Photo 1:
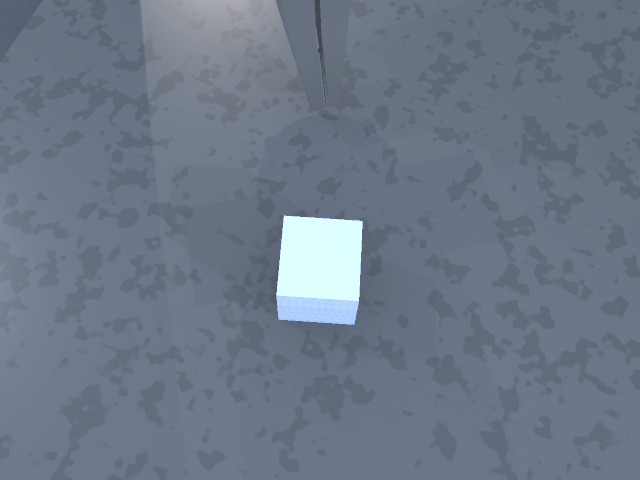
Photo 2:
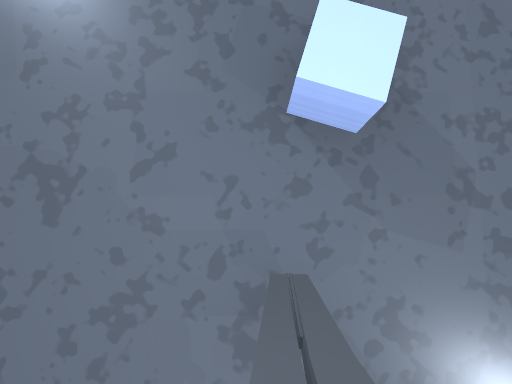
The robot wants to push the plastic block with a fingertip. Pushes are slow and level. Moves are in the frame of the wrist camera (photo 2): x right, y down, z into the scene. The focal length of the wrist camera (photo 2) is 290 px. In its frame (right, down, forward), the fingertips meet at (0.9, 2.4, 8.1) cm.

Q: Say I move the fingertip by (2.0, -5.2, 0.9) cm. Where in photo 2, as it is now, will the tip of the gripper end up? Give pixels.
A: (349, 103)

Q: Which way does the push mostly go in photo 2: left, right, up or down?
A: up

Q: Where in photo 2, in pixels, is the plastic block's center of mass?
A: (340, 69)

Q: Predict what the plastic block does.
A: It slides, and turns counterclockwise by about 15° (seen from above).

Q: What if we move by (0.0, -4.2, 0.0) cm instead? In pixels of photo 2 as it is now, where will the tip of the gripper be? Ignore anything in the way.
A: (288, 128)
